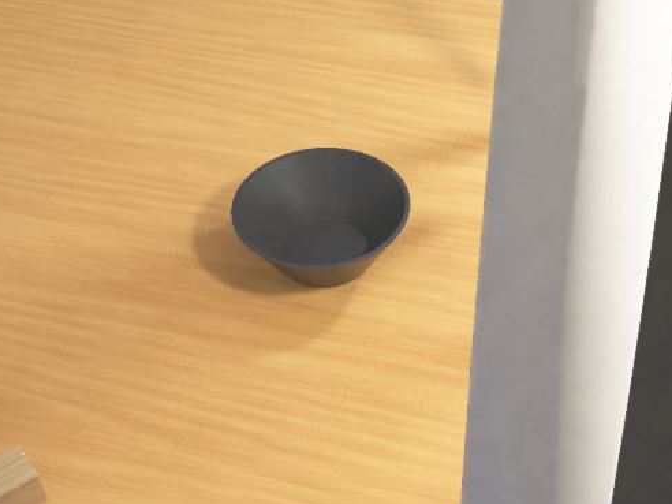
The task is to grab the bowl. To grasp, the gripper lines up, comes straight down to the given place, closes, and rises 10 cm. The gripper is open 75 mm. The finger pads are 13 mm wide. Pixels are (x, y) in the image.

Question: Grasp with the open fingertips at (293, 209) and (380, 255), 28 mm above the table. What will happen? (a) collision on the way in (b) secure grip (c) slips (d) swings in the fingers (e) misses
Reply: a
